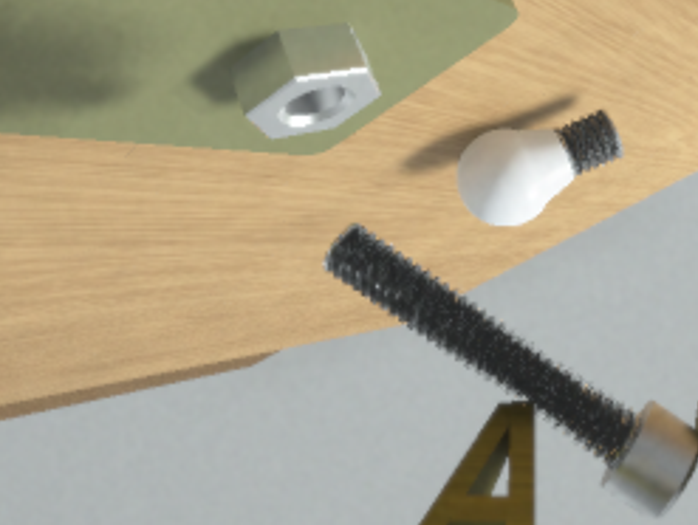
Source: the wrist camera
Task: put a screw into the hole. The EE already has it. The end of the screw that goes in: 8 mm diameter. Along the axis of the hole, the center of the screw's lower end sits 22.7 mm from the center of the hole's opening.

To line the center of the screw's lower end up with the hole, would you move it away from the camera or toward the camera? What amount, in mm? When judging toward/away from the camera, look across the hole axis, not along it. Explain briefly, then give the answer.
Tip at (340, 245), hole at (317, 106)
Gap along the axis ≈ 22.7 mm
Pushed straight in, it lands at (287, 100)
Its miss has a component of 15.2 px toward the camera
Scale that way ≈ 2.89 px/mm
Offset = 15.2 / 2.89 = 5.3 mm
So: 5.3 mm away
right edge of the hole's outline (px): (347, 96)
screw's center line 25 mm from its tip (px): (493, 350)
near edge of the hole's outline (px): (312, 93)
